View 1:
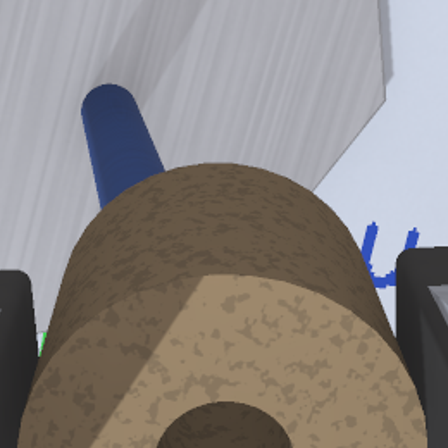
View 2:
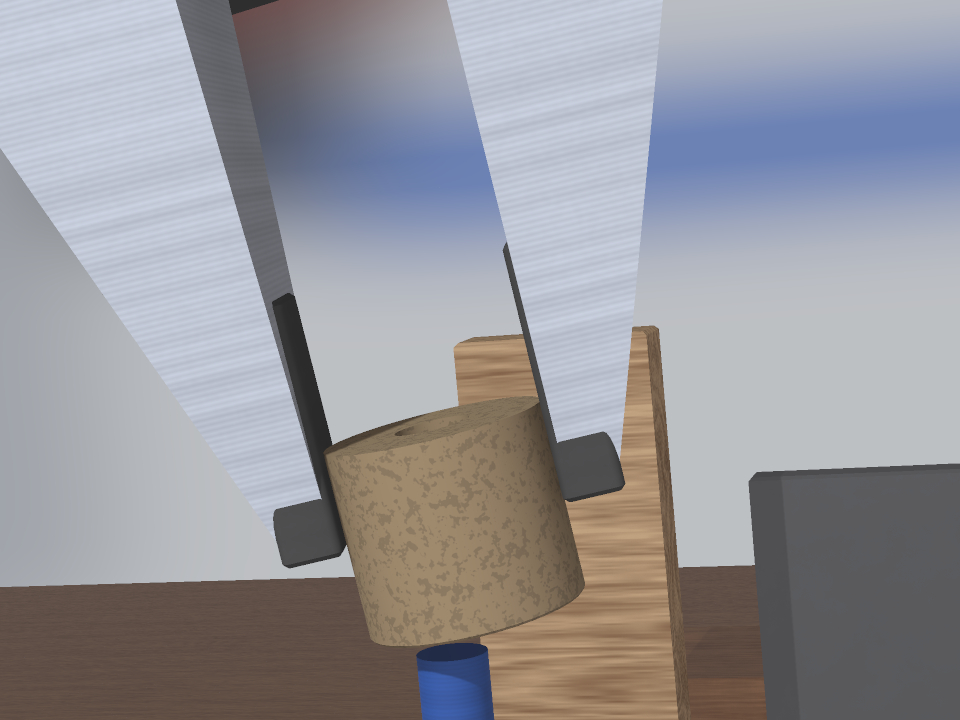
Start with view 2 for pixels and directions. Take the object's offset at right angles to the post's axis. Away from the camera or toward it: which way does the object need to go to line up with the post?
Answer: toward

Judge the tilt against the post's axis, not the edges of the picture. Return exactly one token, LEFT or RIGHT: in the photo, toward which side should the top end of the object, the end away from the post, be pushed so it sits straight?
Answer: RIGHT

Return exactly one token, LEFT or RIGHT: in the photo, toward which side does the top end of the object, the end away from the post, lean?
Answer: LEFT

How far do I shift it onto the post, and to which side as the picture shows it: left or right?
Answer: 3.1 mm to the left
